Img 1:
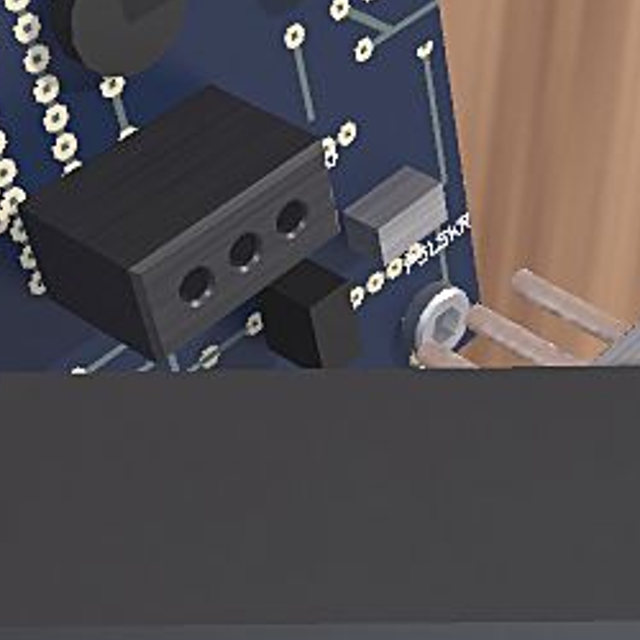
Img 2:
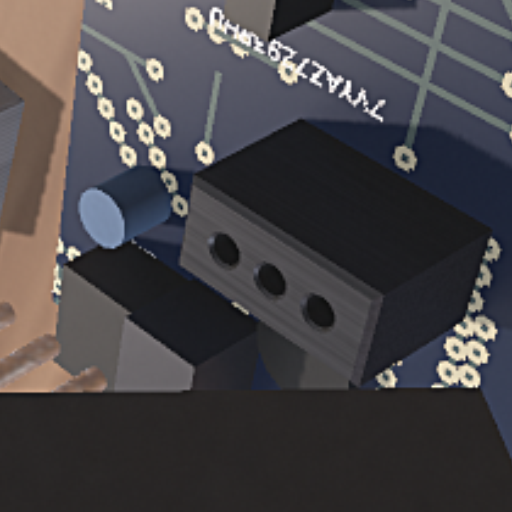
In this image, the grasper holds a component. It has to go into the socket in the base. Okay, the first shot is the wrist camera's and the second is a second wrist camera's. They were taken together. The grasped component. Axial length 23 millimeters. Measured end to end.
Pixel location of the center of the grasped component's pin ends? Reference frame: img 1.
(473, 315)
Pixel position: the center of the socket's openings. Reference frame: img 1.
(245, 252)
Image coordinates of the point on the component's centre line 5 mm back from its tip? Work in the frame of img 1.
(543, 355)
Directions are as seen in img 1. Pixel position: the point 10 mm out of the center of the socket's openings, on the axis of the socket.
(375, 323)
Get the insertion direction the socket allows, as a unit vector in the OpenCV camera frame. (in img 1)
[-0.80, -0.38, 0.47]
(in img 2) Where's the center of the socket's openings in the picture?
(269, 281)
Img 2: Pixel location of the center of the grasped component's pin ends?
(51, 344)
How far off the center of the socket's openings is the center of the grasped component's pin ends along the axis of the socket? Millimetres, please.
13.7 mm
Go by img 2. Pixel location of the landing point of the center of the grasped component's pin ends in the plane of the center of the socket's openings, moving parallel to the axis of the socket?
(224, 248)
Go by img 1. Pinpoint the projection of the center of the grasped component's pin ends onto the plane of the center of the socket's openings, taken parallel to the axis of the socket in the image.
(293, 220)
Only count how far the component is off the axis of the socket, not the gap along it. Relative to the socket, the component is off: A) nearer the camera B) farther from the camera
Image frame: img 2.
B
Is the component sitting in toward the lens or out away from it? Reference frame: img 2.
out
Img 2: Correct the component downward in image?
Yes
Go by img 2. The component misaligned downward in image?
No
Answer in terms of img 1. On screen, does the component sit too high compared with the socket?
Yes
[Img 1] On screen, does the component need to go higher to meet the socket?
No
